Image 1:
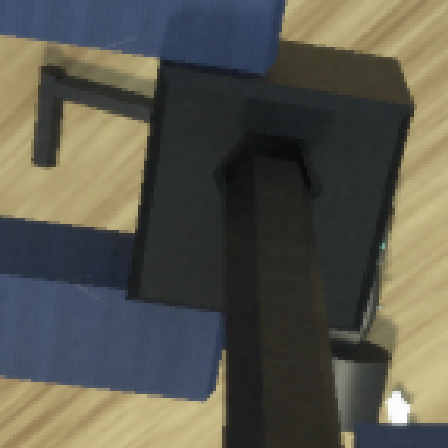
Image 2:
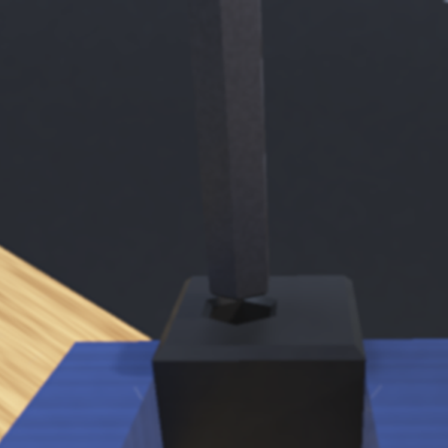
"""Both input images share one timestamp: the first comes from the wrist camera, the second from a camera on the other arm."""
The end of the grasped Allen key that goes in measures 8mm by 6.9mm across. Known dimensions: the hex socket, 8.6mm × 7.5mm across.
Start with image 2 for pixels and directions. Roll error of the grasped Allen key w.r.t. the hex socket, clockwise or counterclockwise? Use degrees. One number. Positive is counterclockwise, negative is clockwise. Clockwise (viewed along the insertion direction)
0

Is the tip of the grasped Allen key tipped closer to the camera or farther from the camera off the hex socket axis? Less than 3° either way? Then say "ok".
ok

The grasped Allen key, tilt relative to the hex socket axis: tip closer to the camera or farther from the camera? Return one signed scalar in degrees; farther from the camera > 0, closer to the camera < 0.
0

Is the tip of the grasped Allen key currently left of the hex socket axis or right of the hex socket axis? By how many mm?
0 mm

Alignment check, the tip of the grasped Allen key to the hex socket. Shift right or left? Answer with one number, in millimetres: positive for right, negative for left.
0
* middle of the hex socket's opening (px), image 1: (267, 181)
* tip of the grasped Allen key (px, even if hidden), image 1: (268, 192)
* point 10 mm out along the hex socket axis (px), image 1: (270, 224)
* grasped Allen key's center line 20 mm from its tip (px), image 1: (274, 288)
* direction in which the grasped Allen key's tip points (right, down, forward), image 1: [0.01, -0.53, 0.85]
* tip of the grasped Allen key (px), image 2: (240, 289)
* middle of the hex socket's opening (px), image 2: (240, 307)
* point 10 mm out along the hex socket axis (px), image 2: (235, 228)
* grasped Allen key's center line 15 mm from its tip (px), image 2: (233, 164)
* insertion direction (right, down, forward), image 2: [0.00, 0.88, 0.47]
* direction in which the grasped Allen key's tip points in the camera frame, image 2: [0.00, 0.88, 0.47]
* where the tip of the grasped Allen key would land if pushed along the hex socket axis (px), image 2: (241, 307)
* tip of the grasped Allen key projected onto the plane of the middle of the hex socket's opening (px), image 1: (267, 183)
